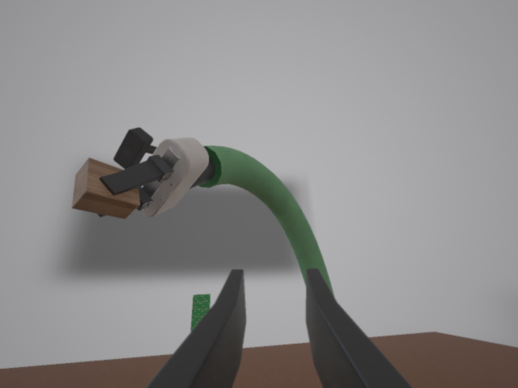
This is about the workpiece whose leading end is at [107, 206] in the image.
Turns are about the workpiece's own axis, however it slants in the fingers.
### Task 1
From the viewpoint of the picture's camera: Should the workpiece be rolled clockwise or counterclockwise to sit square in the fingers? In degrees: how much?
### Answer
counterclockwise, 8°
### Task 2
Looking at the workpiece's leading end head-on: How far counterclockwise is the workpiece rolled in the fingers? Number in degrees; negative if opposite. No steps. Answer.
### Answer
-8
